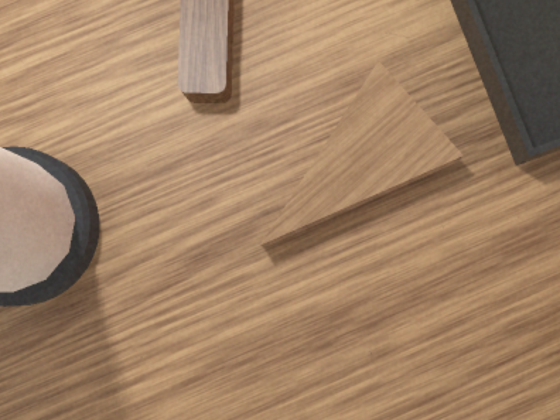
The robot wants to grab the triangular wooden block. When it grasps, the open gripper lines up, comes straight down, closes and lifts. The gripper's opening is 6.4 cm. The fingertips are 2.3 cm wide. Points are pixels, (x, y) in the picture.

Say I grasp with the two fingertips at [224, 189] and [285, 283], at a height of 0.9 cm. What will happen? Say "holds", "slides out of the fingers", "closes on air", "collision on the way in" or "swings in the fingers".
holds
